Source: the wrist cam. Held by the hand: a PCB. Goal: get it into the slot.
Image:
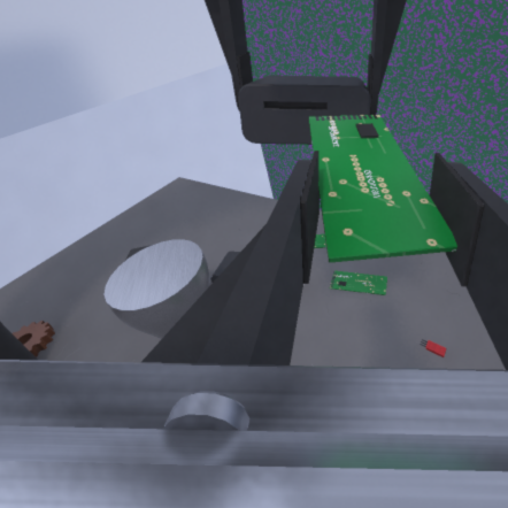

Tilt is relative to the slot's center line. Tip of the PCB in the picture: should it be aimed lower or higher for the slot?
lower
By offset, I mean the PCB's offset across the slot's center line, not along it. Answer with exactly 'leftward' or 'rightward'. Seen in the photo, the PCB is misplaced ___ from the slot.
rightward
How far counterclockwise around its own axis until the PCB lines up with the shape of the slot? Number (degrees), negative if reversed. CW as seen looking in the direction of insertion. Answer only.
0.0
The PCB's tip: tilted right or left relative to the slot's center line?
left
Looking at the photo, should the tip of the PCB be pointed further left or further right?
It should be pointed further right.
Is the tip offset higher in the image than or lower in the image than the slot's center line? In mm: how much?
0 mm
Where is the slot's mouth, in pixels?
[295, 105]
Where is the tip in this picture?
[344, 117]
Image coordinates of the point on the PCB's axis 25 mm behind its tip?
[356, 149]
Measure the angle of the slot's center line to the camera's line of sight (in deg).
13.6
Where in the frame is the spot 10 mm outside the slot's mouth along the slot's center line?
[292, 110]
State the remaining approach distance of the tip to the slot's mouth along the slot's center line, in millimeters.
Can't tell exactly from nearly end-on: about 14 to 30 mm. A look from the side would help.
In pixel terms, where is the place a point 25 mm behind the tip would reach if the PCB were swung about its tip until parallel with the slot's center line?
[344, 135]
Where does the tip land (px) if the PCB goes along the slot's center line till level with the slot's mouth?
[344, 105]
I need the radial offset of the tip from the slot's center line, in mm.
22
